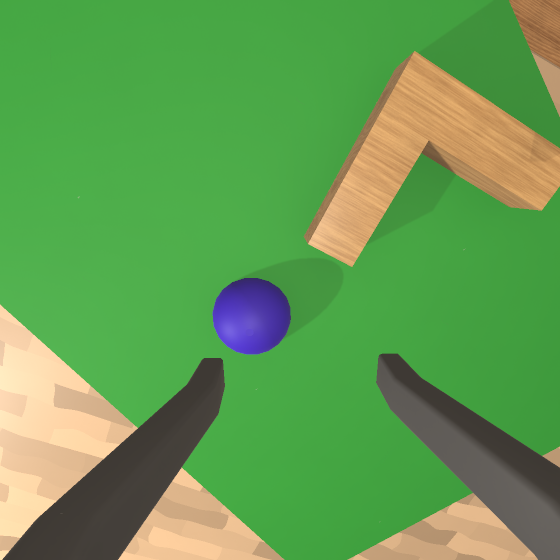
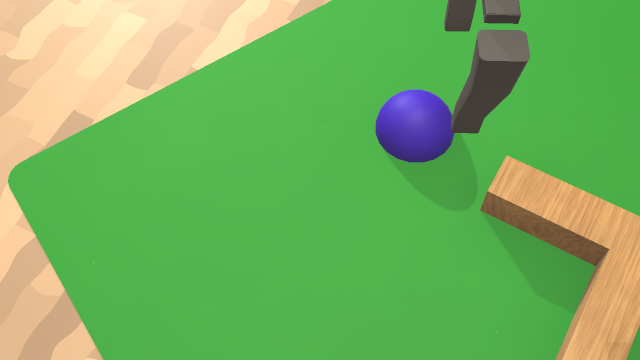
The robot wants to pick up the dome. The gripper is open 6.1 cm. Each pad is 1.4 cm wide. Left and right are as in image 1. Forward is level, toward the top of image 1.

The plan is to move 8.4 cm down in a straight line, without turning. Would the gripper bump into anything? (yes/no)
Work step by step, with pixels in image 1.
Path of the gripper's tip: [300, 371] to [289, 298]
Height above the table: 9.3 cm to 0.9 cm
After 6.9 cm, a finger hits the dome at [239, 318].
Answer: yes
